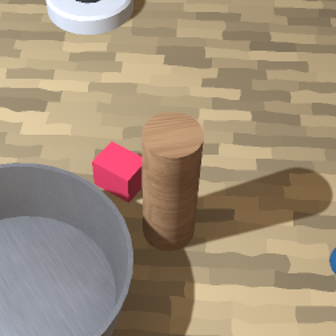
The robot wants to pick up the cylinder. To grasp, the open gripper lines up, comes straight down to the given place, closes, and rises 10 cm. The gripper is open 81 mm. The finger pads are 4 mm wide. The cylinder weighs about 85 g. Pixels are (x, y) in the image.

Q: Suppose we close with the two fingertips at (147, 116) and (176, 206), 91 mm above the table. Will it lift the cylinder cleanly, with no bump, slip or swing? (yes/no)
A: yes
